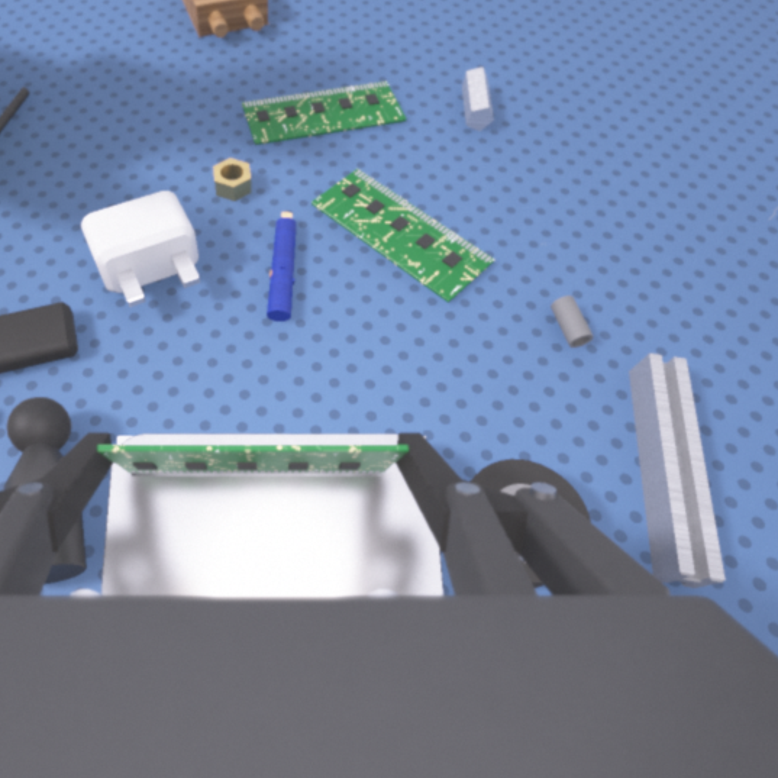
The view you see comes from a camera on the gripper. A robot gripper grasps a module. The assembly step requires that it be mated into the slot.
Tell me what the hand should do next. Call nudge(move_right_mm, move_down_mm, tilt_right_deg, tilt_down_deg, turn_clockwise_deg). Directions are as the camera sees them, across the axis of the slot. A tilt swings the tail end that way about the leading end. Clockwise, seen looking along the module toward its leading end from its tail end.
nudge(0.1, -0.1, 0, 0, 0)
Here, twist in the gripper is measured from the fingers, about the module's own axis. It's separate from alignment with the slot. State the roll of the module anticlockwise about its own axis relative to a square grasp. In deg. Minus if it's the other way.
0
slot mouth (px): (256, 472)
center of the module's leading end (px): (256, 470)
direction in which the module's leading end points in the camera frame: [0.00, 0.29, 0.96]
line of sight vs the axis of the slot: 10°
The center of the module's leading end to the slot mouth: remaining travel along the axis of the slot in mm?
Can't tell exactly when looking along the axis: probably 0 to 10 mm. A look from the side would help.
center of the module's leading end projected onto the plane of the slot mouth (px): (256, 472)
